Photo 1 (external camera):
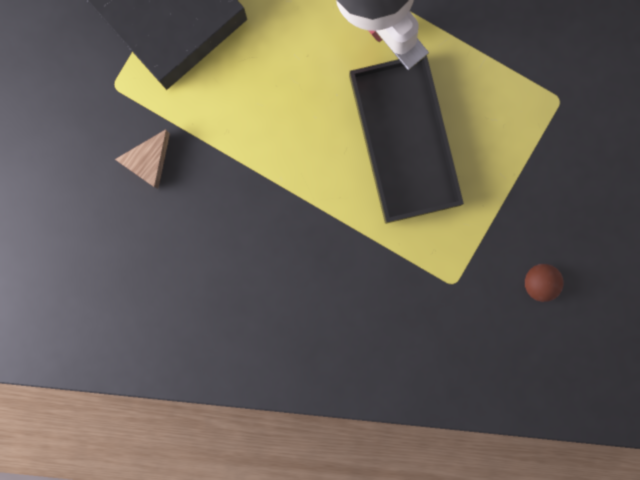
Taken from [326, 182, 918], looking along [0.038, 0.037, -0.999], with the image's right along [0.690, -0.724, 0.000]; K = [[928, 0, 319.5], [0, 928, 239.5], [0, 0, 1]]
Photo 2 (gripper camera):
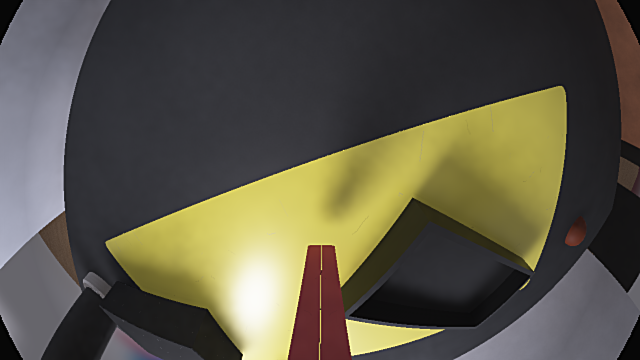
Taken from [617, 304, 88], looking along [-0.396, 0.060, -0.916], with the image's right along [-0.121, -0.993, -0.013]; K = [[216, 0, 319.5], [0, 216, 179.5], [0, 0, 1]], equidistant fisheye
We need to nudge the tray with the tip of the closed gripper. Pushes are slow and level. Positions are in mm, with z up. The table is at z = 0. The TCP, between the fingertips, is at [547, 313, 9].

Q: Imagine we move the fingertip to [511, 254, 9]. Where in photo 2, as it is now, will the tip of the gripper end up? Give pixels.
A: [424, 278]

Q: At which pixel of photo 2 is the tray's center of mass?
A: [456, 284]

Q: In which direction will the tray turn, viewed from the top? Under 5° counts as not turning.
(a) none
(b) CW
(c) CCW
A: a

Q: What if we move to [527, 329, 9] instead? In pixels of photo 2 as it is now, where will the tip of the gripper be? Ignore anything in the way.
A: [295, 276]

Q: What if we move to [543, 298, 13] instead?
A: [352, 256]

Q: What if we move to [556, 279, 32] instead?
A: [405, 258]

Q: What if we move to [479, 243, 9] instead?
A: [429, 302]
